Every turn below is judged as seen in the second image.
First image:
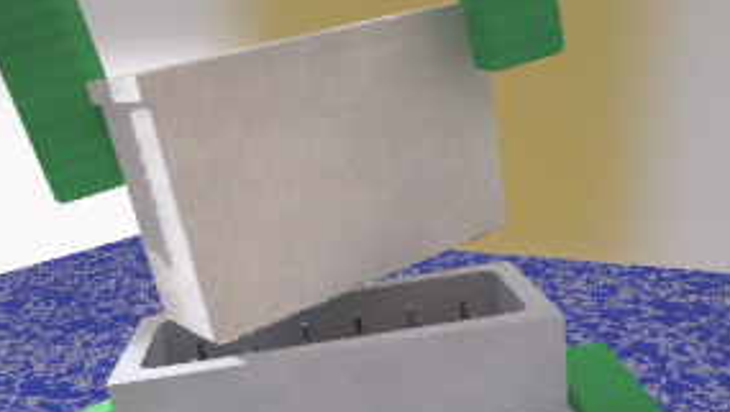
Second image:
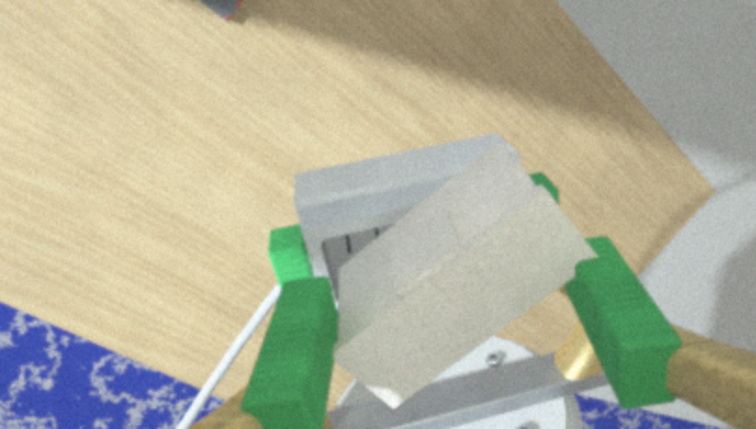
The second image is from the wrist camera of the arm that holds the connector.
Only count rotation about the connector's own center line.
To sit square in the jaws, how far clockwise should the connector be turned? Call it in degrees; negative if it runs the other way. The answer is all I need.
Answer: 31.2

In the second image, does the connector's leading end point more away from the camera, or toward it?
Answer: away

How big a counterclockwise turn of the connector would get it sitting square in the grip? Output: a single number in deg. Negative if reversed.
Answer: -31.2
